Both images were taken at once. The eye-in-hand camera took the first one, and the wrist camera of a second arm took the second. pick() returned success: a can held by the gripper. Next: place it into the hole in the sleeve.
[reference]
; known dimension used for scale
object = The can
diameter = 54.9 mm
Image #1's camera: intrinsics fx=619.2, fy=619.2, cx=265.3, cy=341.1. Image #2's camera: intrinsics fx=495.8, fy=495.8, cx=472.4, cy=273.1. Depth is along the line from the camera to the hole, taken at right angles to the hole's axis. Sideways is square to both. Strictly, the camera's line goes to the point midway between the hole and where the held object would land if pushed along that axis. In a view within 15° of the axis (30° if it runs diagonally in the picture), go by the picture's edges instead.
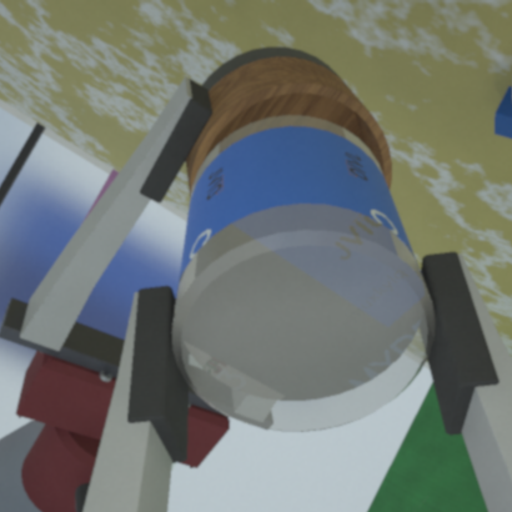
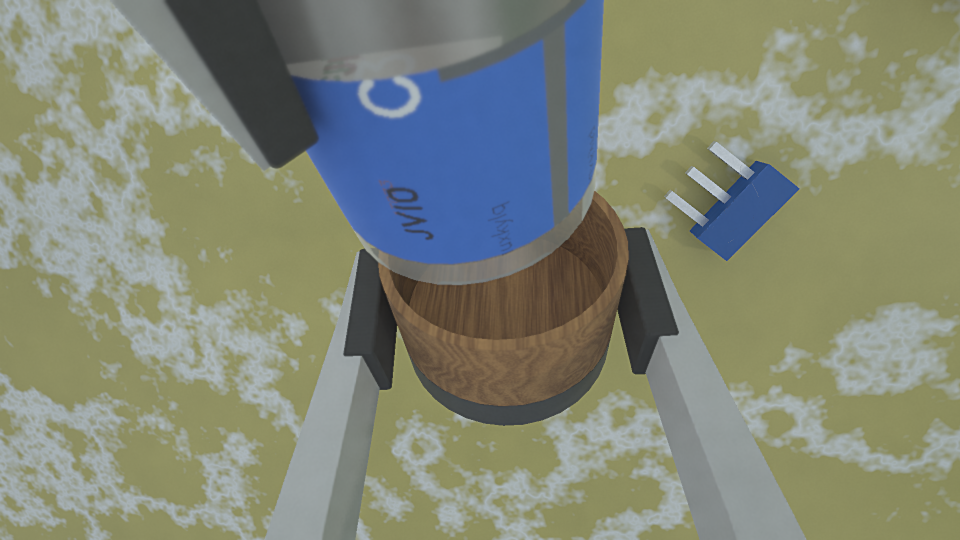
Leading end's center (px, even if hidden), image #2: x=470, y=186
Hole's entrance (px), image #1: x=292, y=189
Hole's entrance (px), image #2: x=500, y=242
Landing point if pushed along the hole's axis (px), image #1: x=277, y=181
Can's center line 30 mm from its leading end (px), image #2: x=440, y=69
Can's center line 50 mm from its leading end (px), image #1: x=300, y=321
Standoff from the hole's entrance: 19.3 mm
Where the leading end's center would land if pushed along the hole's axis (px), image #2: x=477, y=244
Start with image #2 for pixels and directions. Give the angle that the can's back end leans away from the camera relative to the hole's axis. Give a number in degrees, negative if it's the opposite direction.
-5.5
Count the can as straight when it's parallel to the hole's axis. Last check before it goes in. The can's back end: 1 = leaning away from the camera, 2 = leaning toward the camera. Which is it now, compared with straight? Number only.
2
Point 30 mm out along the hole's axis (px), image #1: x=313, y=237
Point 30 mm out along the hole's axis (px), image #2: x=493, y=144
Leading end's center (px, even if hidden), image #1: x=288, y=209
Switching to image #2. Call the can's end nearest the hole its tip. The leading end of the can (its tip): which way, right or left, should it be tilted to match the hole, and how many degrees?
Left, 5.0°
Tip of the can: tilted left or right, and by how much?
Right by 5.0°
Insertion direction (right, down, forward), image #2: [0.09, 0.63, 0.77]
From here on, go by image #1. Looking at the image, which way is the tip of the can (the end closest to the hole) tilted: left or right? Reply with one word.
right
